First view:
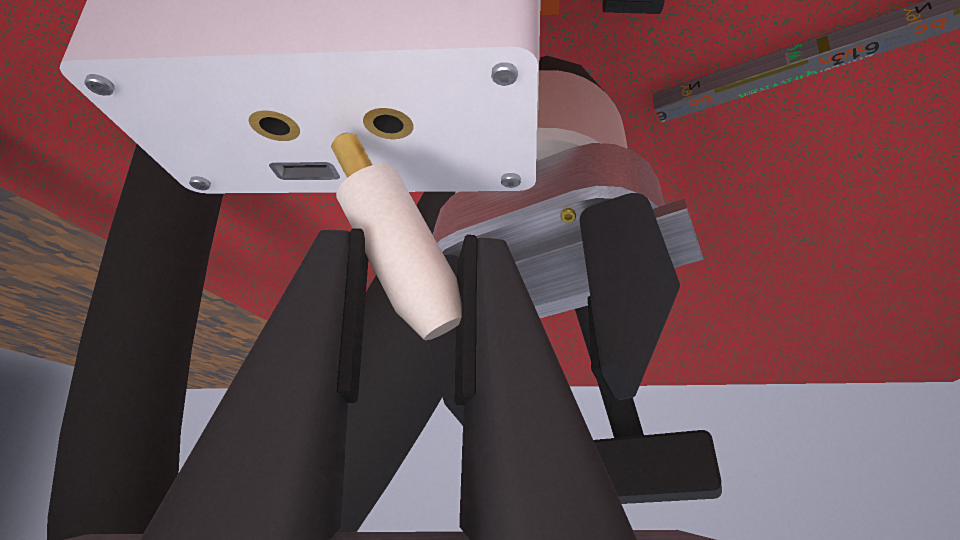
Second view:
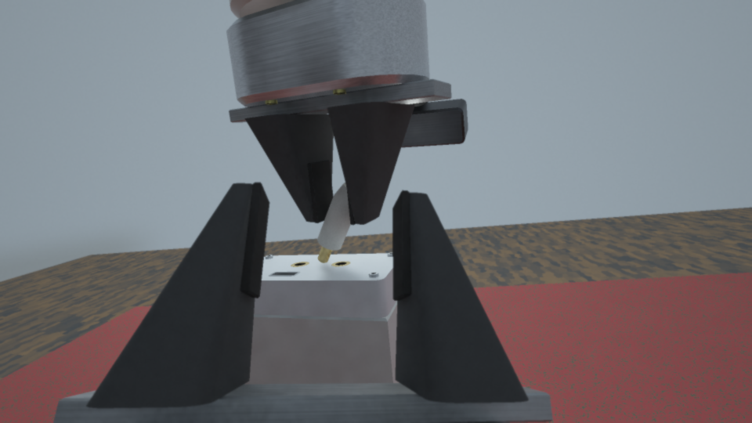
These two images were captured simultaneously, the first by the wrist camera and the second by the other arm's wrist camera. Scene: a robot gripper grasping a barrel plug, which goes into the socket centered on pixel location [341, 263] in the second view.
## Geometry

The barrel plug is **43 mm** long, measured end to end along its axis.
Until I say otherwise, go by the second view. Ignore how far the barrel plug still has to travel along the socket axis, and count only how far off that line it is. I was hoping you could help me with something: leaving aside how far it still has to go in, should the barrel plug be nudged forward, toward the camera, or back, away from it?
forward

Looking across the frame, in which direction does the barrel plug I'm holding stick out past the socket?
To the left.

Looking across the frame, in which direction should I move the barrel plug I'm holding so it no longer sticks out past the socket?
To the right.

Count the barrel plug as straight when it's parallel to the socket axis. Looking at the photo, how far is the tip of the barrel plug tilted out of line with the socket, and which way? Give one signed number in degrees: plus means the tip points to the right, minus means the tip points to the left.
-24.1°

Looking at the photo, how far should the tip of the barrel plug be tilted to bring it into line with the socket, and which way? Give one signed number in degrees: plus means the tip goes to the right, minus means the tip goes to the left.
24.1°

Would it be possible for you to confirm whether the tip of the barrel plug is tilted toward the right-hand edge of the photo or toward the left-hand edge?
It is tilted toward the left-hand edge.

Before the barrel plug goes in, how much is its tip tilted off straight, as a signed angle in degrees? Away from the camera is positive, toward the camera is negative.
+21.0°

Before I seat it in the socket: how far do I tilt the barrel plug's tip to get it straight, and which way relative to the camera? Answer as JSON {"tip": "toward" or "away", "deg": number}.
{"tip": "toward", "deg": 21.0}

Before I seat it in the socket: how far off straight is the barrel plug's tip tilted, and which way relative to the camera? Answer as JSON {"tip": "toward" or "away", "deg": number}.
{"tip": "away", "deg": 21.0}
